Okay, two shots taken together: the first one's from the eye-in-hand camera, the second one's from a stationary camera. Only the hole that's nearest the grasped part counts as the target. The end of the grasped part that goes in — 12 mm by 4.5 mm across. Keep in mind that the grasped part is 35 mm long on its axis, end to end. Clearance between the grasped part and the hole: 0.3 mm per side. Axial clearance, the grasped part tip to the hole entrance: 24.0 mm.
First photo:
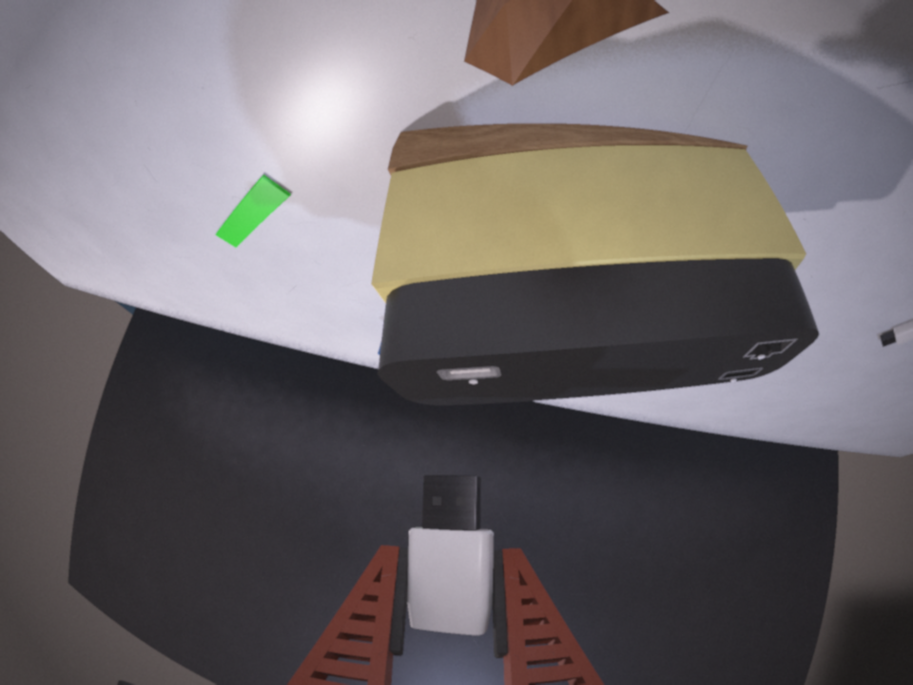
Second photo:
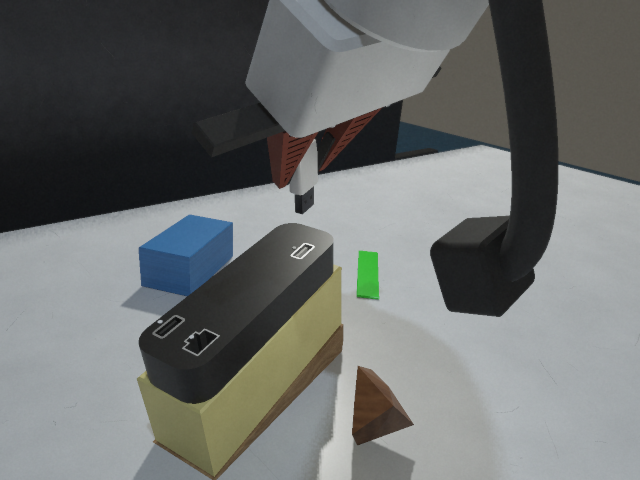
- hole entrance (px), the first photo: [469, 373]
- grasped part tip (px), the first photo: [452, 476]
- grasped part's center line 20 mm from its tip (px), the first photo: [450, 565]
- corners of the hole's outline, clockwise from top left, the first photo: [440, 371], [494, 367], [497, 375], [446, 378]
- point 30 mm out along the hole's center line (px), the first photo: [467, 503]
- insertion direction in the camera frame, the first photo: [0.02, -0.91, 0.42]
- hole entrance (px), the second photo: [302, 250]
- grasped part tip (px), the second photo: [304, 208]
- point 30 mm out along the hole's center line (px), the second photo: [300, 201]
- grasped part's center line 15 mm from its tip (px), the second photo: [303, 182]
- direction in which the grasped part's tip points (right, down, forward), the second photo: [0.02, 0.84, 0.54]
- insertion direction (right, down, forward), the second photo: [0.02, 0.84, 0.54]
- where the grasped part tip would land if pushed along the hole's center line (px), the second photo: [306, 247]
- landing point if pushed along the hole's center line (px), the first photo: [454, 374]
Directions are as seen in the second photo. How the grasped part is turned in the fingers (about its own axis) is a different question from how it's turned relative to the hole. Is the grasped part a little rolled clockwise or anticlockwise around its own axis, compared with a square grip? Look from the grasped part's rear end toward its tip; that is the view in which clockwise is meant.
anticlockwise
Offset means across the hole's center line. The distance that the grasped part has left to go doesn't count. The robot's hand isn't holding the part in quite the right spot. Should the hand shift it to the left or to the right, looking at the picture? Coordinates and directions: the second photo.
It should shift it to the left.
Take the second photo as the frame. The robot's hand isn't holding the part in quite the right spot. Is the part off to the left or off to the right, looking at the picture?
It's off to the right.
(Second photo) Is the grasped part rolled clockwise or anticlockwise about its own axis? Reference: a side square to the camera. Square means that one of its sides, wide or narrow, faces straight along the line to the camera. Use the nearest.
clockwise
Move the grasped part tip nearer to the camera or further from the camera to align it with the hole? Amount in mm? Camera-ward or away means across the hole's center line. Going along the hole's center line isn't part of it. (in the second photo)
3.0 mm nearer
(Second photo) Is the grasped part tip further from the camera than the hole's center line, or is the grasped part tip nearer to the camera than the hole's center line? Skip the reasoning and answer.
further
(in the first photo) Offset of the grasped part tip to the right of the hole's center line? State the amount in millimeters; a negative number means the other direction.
-3.5
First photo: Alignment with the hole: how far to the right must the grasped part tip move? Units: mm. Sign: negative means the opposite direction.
+3.5
